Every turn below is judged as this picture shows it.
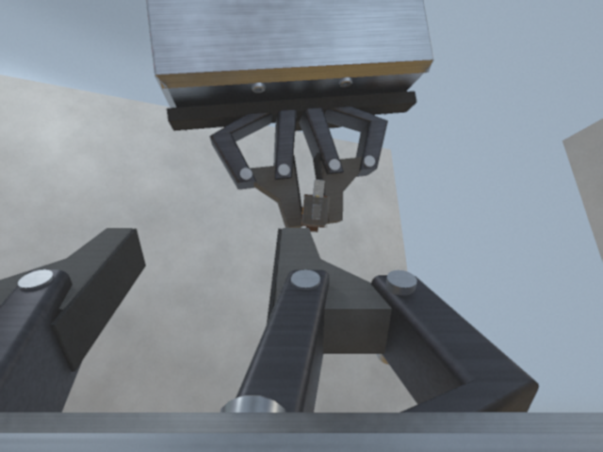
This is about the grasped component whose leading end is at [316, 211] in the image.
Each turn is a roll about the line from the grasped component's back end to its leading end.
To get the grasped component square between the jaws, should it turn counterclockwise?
yes
